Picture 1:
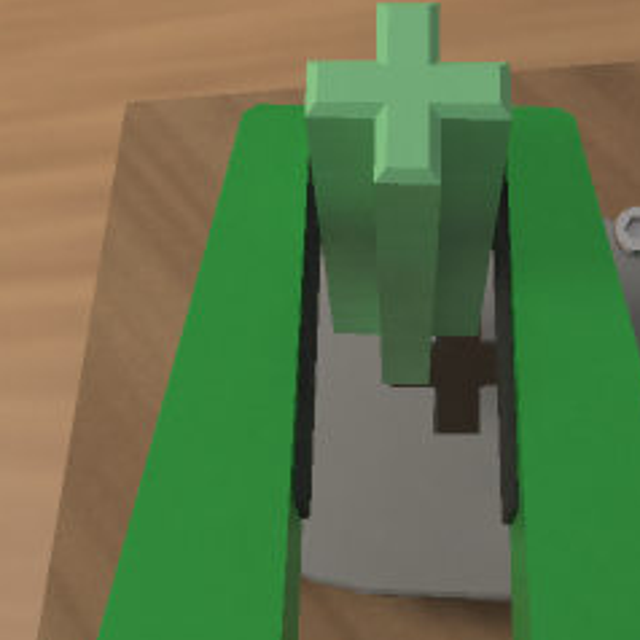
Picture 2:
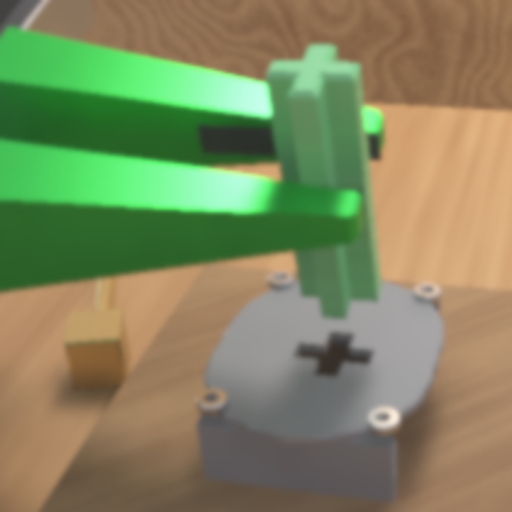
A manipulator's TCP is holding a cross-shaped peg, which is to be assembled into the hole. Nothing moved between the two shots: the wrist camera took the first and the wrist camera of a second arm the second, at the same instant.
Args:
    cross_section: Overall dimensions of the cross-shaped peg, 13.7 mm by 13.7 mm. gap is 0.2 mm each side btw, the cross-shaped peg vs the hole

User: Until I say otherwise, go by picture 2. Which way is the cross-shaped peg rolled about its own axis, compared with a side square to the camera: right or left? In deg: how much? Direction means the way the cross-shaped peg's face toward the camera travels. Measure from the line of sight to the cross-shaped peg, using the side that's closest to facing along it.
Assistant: left, 16 deg

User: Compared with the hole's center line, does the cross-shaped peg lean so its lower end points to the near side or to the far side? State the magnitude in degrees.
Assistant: far side, 14 deg

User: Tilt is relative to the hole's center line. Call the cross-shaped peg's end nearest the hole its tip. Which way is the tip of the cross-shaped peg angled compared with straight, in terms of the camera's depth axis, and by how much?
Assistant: Away from the camera, 14°

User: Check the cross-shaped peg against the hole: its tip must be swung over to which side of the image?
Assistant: Left

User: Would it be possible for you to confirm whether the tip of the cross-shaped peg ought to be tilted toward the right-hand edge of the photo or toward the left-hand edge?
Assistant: It ought to be tilted toward the left-hand edge.

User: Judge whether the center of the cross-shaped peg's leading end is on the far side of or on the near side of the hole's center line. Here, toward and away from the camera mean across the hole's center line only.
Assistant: far side
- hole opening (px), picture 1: (457, 363)
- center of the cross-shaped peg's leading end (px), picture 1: (405, 315)
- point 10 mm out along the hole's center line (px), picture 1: (435, 332)
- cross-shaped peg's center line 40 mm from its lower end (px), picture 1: (407, 133)
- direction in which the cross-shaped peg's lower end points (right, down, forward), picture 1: [0.06, 0.52, 0.85]
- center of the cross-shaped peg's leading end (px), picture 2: (342, 293)
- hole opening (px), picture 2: (333, 353)
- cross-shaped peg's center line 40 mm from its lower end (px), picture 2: (317, 107)
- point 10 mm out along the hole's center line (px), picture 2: (330, 305)
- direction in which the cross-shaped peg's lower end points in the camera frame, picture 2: [-0.01, 0.75, 0.67]
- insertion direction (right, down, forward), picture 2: [-0.03, 0.89, 0.46]
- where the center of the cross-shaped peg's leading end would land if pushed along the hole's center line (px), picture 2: (345, 345)
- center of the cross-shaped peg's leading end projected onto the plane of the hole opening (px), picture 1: (431, 350)
